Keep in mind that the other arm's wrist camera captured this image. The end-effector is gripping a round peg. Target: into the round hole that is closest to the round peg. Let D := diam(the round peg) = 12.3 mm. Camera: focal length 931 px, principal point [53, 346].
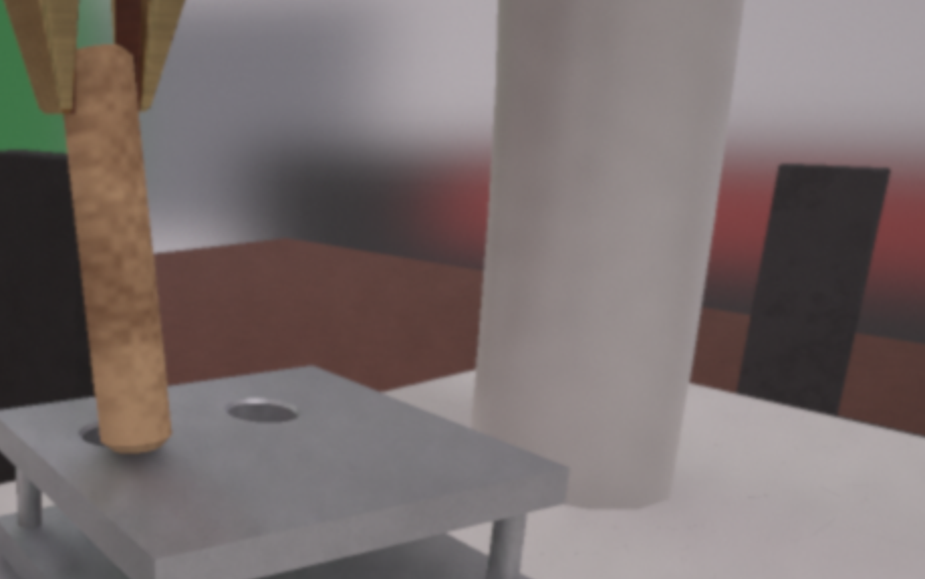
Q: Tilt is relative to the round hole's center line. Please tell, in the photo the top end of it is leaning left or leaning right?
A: left
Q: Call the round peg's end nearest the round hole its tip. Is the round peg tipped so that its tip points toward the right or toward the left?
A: Its tip points toward the right.
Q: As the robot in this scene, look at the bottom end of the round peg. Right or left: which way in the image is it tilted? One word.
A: right
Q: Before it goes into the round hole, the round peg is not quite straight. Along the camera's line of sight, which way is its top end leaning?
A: Away from the camera
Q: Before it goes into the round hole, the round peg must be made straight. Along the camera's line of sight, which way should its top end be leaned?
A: Toward the camera
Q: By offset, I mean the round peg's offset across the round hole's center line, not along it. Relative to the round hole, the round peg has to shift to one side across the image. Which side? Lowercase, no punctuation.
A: left
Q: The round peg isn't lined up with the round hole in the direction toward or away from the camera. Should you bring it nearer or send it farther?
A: Farther
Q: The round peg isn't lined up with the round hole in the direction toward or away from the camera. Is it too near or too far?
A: Too near
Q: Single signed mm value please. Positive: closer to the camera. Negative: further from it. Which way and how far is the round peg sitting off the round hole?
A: 8.5
